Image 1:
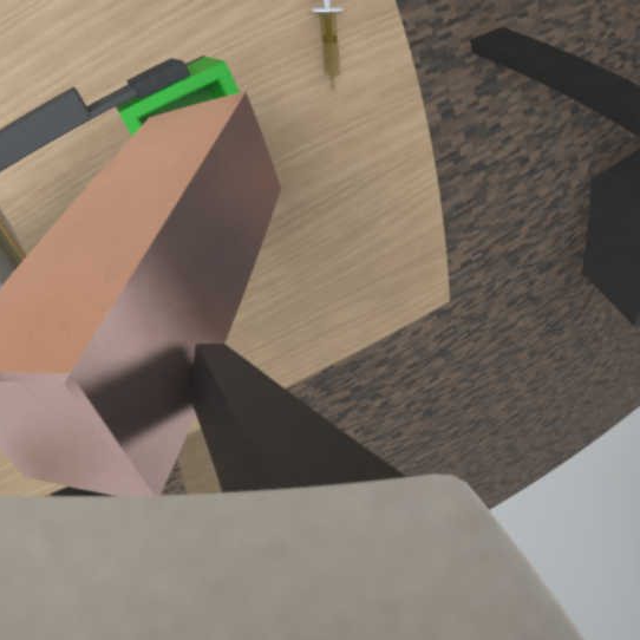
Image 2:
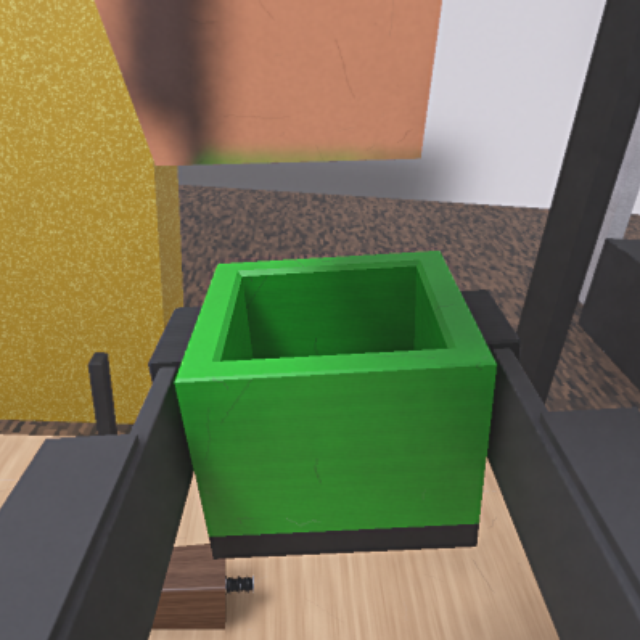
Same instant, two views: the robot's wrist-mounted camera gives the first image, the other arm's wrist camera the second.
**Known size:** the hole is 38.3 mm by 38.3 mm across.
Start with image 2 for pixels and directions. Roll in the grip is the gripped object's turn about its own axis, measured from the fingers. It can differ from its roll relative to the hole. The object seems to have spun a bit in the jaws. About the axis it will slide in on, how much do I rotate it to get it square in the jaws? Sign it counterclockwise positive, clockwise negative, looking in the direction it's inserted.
-32°
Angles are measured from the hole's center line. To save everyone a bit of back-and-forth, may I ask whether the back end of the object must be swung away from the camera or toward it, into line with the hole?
Away
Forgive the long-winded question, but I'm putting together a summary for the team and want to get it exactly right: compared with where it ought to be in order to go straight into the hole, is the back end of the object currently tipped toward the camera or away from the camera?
Toward
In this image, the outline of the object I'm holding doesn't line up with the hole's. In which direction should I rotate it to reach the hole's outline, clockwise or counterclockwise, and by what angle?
Counterclockwise, 3°.
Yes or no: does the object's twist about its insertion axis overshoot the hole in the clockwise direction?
Yes
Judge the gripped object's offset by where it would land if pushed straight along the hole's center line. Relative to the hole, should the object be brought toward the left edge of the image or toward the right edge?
It should be brought toward the right edge.
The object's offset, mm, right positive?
-4.2 mm
